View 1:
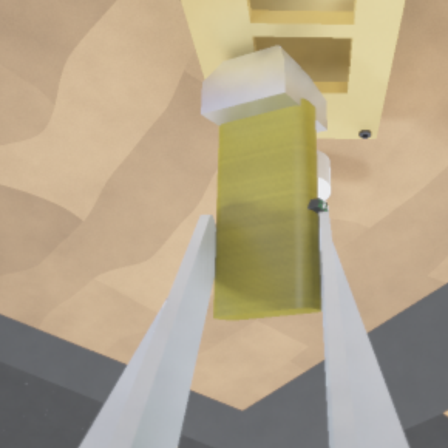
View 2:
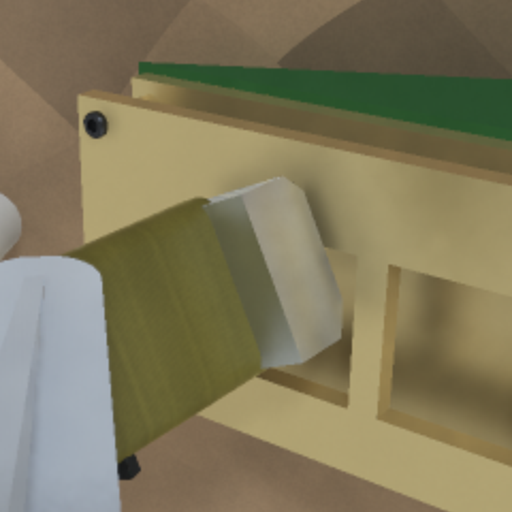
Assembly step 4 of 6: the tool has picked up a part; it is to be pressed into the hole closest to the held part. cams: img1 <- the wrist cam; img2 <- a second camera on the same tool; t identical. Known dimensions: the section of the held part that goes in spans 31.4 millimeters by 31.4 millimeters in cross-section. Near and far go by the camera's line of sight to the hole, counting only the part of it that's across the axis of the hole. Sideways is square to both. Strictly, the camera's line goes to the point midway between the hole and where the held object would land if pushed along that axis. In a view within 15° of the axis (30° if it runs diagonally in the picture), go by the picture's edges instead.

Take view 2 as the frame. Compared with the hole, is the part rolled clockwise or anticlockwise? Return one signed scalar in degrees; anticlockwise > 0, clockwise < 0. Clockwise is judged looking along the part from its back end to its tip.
26

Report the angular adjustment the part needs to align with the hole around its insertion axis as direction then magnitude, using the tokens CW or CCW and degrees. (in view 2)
CW 26

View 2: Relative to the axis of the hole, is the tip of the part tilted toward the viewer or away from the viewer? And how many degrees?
toward, 5 deg

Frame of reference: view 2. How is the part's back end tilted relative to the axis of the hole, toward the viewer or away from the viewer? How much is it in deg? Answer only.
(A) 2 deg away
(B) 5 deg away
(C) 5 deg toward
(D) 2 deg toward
B

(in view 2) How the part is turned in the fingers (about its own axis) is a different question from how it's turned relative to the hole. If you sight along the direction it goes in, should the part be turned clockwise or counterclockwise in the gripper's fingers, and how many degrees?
Clockwise, 26 degrees

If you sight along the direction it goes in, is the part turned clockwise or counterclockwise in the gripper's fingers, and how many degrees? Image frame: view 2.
Counterclockwise, 26 degrees

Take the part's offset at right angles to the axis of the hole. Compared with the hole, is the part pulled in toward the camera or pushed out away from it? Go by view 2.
Pulled in

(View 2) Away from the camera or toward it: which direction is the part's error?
Toward the camera.

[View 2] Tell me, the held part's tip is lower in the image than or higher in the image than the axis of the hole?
higher

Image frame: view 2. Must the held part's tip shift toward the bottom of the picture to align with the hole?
yes

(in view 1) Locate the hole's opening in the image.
[303, 67]

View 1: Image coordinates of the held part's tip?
[266, 68]

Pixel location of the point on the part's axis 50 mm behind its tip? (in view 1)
[266, 202]

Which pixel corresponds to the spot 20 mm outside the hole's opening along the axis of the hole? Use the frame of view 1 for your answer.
[303, 115]

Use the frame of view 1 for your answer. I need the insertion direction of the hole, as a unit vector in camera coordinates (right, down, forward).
[-0.02, -0.91, 0.41]

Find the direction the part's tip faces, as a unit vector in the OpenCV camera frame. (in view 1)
[-0.04, -0.94, 0.33]

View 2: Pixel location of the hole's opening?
[280, 312]

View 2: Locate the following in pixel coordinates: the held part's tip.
[281, 255]

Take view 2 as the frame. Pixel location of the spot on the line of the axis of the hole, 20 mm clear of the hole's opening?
[222, 349]

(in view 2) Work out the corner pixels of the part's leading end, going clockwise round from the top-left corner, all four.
[223, 213], [303, 190], [342, 299], [260, 314]

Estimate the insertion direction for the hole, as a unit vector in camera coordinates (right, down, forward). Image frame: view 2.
[0.60, -0.33, 0.73]

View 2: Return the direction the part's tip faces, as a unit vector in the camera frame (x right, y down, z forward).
[0.66, -0.34, 0.67]

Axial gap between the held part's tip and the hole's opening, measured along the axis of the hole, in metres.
0.0012 m

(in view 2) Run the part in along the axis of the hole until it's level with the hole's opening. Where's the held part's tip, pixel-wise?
[284, 253]

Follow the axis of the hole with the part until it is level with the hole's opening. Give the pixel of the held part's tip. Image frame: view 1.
[266, 65]
